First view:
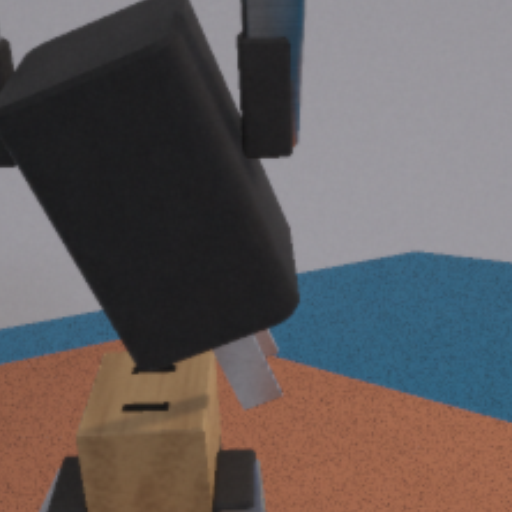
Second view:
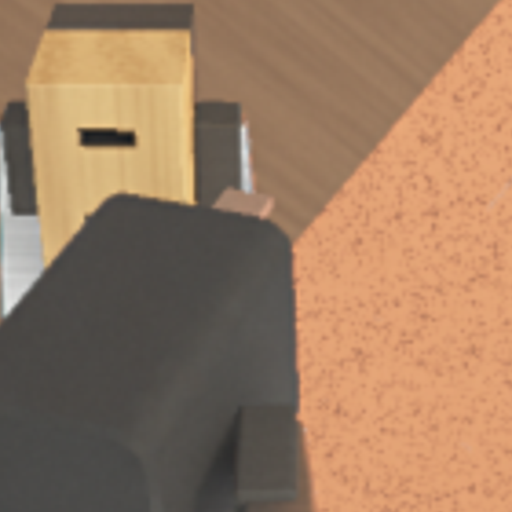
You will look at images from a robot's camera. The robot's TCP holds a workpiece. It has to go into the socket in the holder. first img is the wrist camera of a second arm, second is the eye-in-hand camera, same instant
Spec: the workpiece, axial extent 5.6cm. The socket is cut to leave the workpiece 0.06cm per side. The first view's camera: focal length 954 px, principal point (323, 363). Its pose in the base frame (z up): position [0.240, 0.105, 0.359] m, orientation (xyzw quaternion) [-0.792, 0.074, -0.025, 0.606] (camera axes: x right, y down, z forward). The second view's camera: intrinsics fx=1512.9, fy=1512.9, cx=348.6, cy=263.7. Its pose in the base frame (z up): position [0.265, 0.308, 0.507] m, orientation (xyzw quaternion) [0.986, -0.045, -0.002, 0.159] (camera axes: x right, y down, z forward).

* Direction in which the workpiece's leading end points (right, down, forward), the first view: [0.35, 0.77, 0.53]
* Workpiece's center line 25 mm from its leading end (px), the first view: (195, 248)
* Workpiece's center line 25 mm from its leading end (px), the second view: (176, 349)
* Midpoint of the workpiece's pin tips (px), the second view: (253, 236)
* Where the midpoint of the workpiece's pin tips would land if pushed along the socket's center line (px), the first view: (263, 401)
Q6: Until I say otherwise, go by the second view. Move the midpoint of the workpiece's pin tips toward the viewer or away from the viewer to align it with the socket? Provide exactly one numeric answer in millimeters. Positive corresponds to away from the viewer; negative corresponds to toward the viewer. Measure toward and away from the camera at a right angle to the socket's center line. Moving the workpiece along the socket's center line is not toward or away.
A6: -3.0
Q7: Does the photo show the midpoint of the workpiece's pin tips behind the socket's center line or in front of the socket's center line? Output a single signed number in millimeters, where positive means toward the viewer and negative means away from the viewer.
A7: -3.0
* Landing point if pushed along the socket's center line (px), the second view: (254, 221)
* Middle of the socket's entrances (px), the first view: (150, 387)
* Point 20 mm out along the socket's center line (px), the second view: (92, 260)
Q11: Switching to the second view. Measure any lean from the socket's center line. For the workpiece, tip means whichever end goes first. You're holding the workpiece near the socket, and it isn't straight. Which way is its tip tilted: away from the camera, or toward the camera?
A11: toward
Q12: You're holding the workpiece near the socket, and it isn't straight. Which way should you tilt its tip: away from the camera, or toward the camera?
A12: away
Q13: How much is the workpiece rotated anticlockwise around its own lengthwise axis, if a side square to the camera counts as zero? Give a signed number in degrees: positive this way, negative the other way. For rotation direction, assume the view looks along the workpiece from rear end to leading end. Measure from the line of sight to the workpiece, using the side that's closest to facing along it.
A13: 30
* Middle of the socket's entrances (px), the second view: (110, 181)
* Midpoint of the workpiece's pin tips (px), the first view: (262, 379)
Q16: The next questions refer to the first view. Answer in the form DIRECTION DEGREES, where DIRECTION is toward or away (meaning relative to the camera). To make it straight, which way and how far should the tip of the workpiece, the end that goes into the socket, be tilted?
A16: toward 3
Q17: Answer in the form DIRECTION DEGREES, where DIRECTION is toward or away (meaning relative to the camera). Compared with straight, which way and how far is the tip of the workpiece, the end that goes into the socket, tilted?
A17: away 3
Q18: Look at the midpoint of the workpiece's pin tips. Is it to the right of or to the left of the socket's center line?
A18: Right
